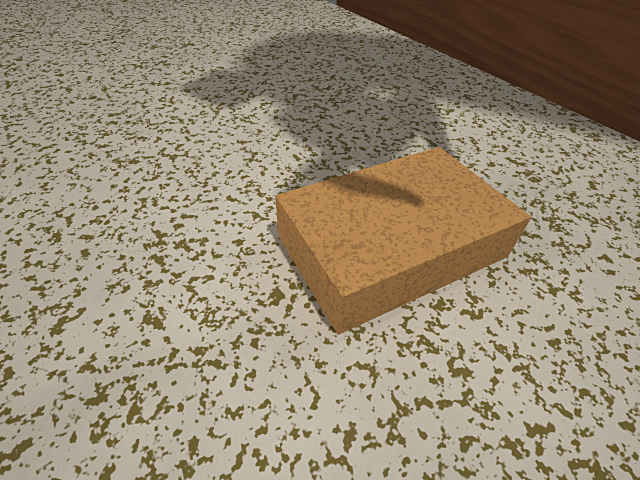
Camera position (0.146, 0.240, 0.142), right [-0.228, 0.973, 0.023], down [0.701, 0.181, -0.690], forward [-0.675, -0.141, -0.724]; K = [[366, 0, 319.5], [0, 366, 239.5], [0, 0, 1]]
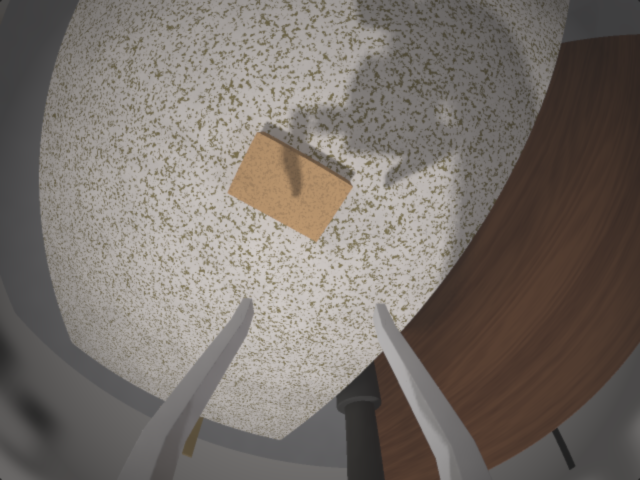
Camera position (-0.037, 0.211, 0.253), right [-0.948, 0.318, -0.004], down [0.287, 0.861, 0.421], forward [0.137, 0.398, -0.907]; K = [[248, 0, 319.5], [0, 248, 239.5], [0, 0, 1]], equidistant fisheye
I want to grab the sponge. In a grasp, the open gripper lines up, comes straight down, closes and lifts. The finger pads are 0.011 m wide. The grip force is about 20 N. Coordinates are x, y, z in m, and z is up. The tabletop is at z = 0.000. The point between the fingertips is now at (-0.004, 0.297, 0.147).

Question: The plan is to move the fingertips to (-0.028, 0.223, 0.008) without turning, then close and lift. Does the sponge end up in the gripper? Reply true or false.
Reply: false
